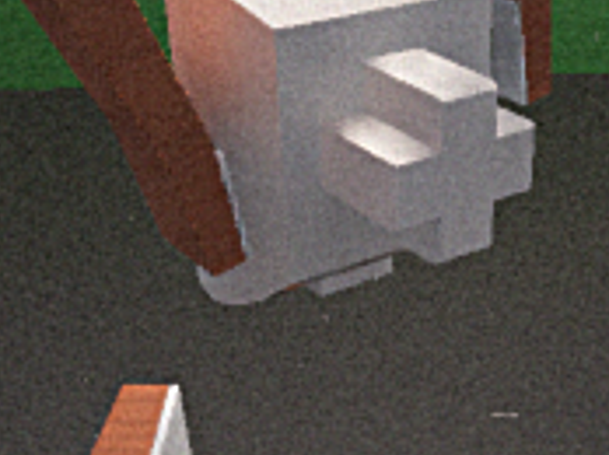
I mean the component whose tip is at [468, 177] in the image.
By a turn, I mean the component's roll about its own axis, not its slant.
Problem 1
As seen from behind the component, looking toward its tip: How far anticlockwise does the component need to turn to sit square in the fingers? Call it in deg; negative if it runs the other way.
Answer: -12

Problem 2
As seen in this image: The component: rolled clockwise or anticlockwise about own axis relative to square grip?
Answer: Clockwise
